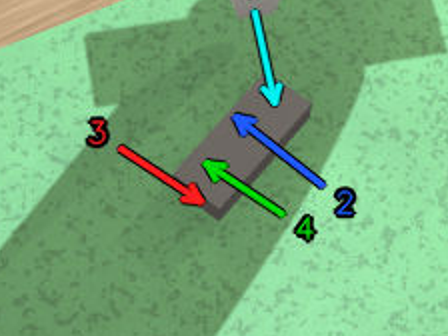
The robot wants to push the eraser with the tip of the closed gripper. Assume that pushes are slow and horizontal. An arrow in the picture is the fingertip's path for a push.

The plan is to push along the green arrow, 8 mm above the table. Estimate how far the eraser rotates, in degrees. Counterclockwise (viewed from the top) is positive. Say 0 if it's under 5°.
-35
